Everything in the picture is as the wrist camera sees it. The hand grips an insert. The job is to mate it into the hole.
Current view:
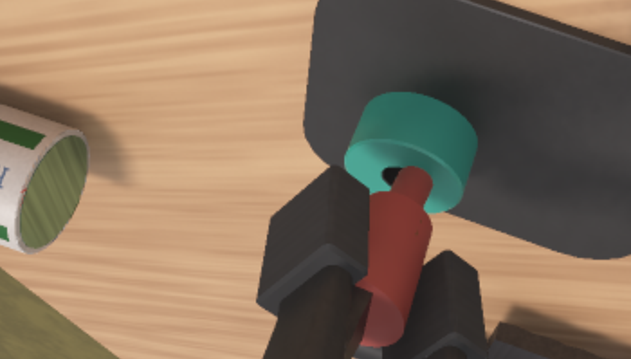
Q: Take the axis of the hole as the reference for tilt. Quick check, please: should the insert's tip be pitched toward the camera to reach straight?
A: Yes

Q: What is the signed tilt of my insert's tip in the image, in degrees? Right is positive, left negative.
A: 5°

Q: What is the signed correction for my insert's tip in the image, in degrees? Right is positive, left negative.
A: -5°

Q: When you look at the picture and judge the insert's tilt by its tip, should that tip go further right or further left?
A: The tip should go further left.

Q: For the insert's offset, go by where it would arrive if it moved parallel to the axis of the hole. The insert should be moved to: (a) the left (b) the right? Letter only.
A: a

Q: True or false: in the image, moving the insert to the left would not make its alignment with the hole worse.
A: True

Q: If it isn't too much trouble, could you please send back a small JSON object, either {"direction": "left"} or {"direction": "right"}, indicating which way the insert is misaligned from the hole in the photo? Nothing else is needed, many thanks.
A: {"direction": "right"}

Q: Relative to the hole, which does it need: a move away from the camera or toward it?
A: away

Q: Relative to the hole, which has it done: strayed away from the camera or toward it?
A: toward
